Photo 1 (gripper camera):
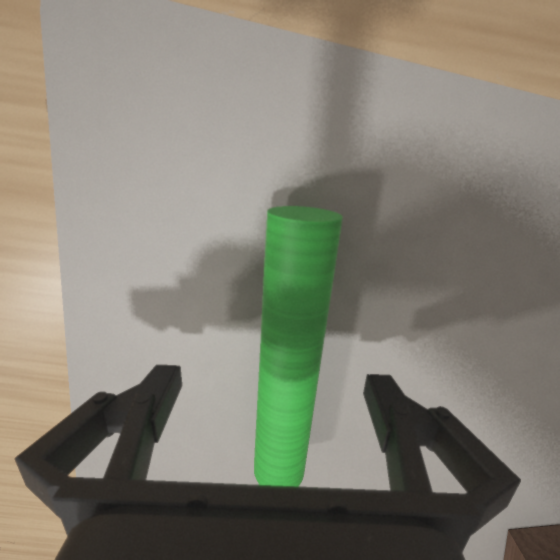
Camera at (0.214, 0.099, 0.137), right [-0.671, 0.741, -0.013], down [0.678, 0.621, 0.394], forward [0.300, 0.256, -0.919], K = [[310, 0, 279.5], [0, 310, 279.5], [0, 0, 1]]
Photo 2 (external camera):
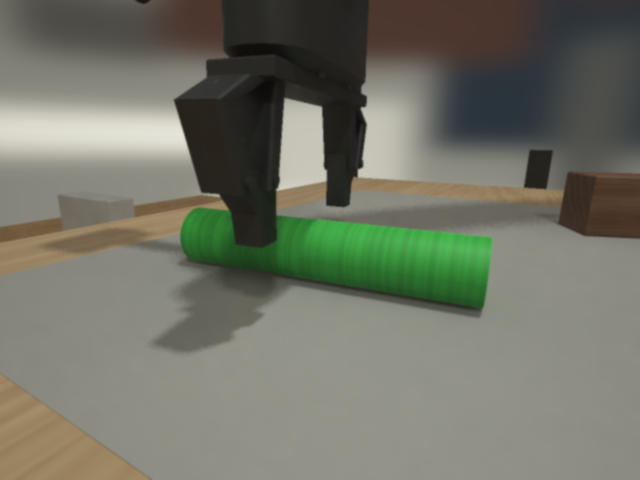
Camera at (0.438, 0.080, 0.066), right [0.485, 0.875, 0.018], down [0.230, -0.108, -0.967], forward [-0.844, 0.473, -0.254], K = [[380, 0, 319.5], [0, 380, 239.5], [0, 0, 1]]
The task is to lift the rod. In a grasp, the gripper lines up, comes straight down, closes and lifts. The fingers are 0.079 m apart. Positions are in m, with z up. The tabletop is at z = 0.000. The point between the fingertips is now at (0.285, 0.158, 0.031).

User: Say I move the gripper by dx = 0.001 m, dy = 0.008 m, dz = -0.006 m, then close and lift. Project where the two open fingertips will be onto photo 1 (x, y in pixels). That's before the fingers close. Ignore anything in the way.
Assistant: (199, 375) and (371, 383)

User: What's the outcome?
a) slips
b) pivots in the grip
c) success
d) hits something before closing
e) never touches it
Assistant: a

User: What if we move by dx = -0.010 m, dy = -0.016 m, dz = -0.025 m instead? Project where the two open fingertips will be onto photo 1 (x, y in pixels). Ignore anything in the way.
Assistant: (183, 310) and (346, 318)

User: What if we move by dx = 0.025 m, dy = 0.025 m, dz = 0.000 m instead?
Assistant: (194, 434) and (359, 442)

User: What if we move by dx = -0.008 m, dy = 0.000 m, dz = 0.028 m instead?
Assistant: (170, 417) and (402, 427)

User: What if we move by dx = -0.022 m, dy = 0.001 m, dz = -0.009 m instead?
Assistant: (220, 333) and (399, 341)

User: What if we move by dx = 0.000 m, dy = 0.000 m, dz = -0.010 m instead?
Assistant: (188, 360) and (359, 368)

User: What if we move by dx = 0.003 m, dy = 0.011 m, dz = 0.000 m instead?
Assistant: (198, 393) and (375, 401)
